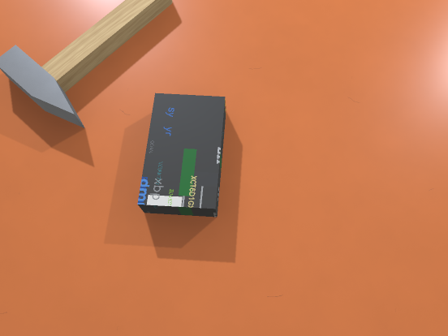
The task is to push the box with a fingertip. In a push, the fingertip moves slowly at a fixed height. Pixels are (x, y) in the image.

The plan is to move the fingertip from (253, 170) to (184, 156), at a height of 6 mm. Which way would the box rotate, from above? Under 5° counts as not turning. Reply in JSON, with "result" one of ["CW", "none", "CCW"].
{"result": "none"}
